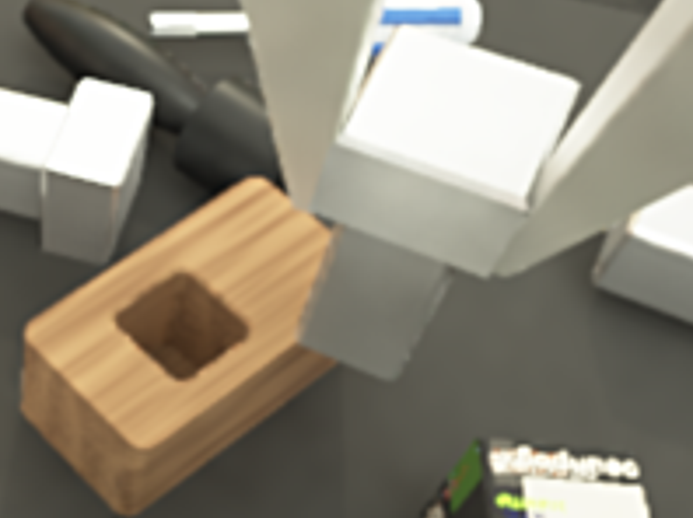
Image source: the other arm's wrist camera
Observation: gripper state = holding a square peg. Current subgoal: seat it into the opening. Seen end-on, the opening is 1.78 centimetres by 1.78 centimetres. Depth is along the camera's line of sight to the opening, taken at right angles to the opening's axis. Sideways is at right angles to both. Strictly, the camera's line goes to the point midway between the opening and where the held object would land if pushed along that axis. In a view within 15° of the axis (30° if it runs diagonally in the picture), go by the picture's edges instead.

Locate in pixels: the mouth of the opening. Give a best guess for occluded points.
(182, 322)
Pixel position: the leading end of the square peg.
(358, 327)
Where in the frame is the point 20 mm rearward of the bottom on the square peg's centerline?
(394, 249)
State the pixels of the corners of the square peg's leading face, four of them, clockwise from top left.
(330, 277), (418, 312), (388, 379), (297, 341)
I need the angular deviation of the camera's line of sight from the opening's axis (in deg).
37
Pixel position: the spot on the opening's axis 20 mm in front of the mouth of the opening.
(200, 248)
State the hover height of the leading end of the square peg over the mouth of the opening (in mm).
5
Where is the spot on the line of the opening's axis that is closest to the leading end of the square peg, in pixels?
(186, 304)
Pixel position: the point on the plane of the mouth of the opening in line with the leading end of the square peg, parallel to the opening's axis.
(349, 344)
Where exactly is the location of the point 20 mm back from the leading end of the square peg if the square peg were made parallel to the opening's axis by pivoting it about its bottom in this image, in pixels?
(395, 249)
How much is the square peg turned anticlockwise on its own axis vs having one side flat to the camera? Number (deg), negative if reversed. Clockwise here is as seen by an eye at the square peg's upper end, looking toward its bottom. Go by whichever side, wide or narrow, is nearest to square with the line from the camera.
-1
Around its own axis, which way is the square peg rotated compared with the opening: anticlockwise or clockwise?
Anticlockwise
